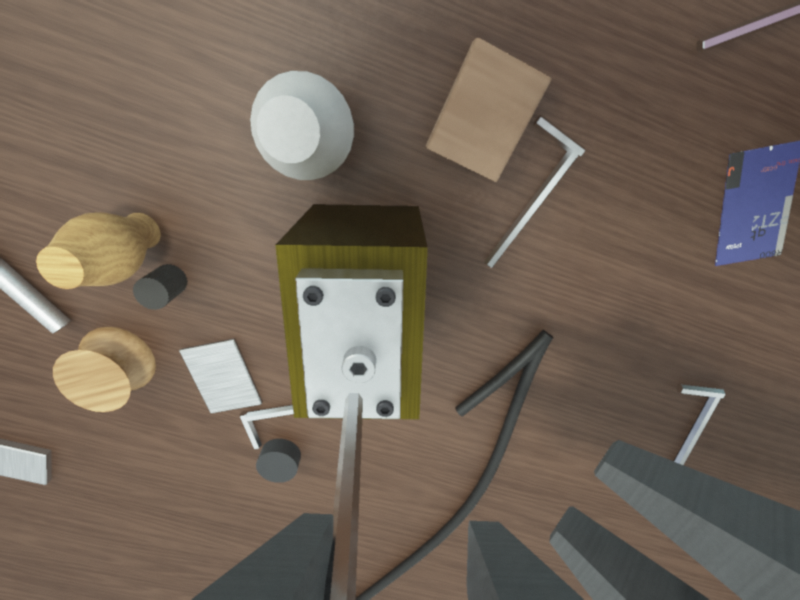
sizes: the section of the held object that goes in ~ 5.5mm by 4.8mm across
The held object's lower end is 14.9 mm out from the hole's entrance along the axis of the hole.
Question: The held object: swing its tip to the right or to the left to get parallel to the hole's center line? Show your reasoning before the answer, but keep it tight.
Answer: Tip at (354, 398)
50 mm back along its center line: (343, 552)
If it were straight, that would be at (329, 559)
The difference has a component of 12.5 px to the right
At about 5.17 px/mm, that's 12.5 / 5.17 = 2.4 mm
Its back end leans asin(2.4 / 50) = 3° that way, so its tip points to the left
Answer: right
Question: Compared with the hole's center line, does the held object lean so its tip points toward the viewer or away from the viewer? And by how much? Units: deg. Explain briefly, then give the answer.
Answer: If it were straight, the held object would be seen about 38° from end-on
It's seen about 35° from end-on
Its back end leans 38 - 35 = 3° toward the viewer, so its tip points away from the viewer
Answer: away, 3°
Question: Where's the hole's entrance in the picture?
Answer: (358, 369)
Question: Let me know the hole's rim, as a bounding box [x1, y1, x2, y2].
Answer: [350, 363, 366, 376]
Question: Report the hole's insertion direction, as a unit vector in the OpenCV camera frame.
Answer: [0.00, -0.41, 0.91]
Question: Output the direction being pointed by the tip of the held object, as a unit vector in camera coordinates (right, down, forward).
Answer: [-0.06, -0.37, 0.93]
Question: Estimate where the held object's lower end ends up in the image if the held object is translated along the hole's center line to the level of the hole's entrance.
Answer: (358, 371)
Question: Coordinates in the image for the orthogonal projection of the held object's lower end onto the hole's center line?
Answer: (354, 397)
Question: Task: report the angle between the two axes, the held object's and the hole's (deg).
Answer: 4°
